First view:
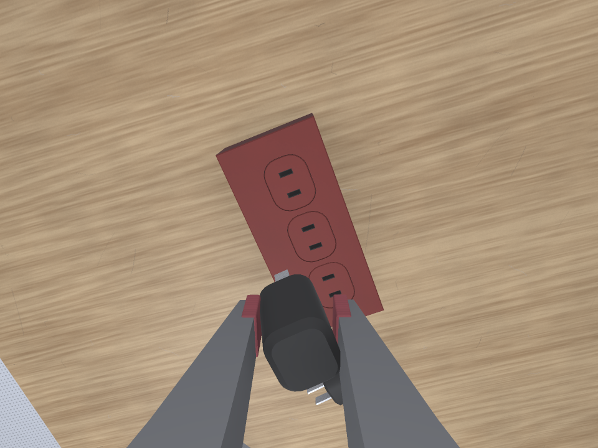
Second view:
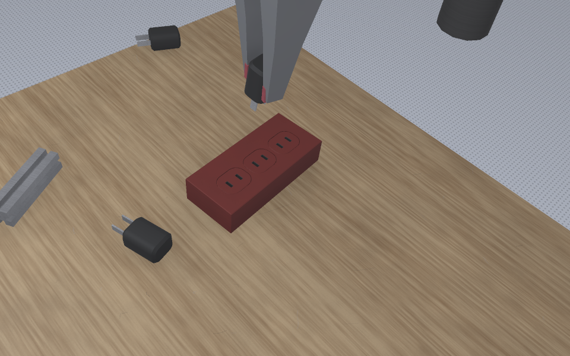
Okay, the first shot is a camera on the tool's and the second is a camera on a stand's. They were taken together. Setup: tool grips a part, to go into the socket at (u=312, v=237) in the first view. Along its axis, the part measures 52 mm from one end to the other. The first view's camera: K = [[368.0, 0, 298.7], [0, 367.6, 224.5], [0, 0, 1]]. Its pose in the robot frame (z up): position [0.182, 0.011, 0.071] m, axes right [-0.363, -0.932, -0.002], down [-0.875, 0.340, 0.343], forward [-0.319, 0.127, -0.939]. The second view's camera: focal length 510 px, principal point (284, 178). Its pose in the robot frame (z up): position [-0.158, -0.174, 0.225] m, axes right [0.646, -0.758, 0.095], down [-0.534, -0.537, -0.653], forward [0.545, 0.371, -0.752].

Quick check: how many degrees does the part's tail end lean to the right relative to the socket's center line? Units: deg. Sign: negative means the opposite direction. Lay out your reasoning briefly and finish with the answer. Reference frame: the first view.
Leading end at (286, 284)
50 mm back along its center line: (304, 356)
If it were straight, that would be at (281, 361)
The difference has a component of 23.0 px to the right
At about 3.1 px/mm, that's 23.0 / 3.1 = 7.4 mm
Its tail end leans asin(7.4 / 50) = 9° that way, so its leading end points to the left
Answer: 9

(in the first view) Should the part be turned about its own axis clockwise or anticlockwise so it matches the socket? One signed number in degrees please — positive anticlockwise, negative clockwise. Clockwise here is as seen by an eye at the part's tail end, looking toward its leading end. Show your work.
Across its leading end, its midline runs from (280, 287) to (293, 281)
Matched to the socket, that would run from (280, 287) to (293, 282)
So it's rolled about 1° anticlockwise
Answer: -1

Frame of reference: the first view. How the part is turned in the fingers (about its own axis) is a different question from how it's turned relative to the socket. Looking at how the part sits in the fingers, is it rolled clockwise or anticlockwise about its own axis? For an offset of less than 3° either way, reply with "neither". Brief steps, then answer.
Across its leading end, its midline runs from (280, 287) to (293, 281)
Square in the fingers, that would run from (279, 285) to (293, 284)
So it's rolled about 22° anticlockwise
Answer: Anticlockwise

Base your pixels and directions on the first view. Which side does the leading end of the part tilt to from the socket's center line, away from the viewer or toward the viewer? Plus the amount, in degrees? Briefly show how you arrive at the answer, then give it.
Leading end at (286, 284)
50 mm back along its center line: (304, 356)
If it were straight, that would be at (281, 361)
The difference has a component of 3.3 px toward the viewer
At about 2.52 px/mm, that's 3.3 / 2.52 = 1.3 mm
Its tail end leans asin(1.3 / 50) = 1° that way, so its leading end points away from the viewer
Answer: Away, 1°
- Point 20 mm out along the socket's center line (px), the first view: (313, 250)
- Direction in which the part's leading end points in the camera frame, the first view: [-0.15, -0.31, 0.94]
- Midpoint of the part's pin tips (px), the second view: (257, 105)
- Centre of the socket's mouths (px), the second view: (260, 160)
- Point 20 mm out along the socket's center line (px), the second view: (261, 146)
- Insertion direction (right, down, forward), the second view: [-0.09, 0.65, 0.75]
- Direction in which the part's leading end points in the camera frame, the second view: [-0.19, 0.55, 0.81]
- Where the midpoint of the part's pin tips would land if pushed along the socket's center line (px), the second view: (254, 151)
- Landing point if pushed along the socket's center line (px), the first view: (290, 236)

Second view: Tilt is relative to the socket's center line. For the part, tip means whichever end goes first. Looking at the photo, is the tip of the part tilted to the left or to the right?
To the left.

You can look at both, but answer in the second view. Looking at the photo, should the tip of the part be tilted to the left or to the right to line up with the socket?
To the right.
